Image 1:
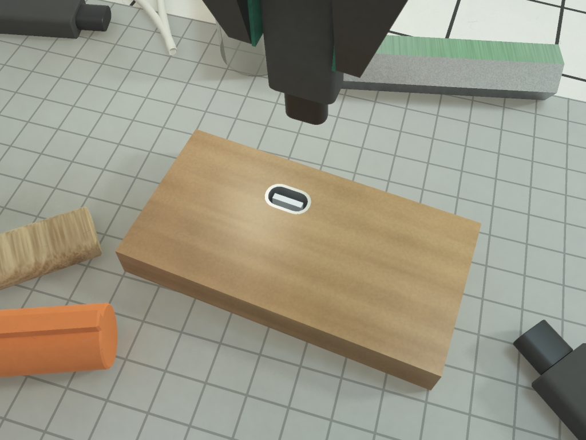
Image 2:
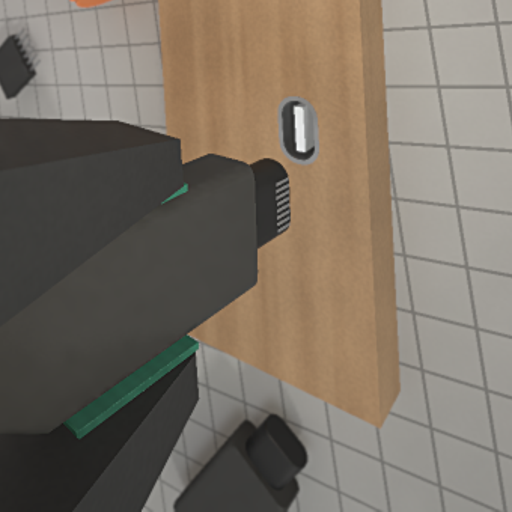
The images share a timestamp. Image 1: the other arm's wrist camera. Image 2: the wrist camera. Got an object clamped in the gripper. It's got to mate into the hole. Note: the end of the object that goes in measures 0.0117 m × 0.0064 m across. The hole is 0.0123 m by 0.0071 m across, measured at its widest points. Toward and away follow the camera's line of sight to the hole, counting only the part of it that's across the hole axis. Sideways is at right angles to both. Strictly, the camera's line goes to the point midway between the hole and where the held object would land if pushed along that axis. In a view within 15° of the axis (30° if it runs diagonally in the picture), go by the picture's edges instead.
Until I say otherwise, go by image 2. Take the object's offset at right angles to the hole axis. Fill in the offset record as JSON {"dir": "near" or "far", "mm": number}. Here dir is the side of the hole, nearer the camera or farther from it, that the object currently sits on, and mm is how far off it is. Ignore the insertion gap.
{"dir": "near", "mm": 7}

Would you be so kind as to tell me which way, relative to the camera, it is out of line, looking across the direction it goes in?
Toward the camera

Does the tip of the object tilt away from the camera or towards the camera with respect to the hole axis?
Towards

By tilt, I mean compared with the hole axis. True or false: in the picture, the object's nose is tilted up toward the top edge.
False

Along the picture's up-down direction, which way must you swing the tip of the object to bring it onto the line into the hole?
Upward
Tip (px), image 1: (306, 113)
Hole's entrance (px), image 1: (287, 198)
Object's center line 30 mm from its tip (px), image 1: (304, 25)
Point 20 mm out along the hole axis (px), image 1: (289, 156)
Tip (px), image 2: (273, 194)
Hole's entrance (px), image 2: (298, 130)
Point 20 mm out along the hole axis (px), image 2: (247, 160)
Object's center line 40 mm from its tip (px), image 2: (71, 304)
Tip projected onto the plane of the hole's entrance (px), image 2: (343, 143)
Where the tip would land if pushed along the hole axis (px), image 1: (302, 176)

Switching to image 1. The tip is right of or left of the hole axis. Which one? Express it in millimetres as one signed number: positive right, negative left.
4
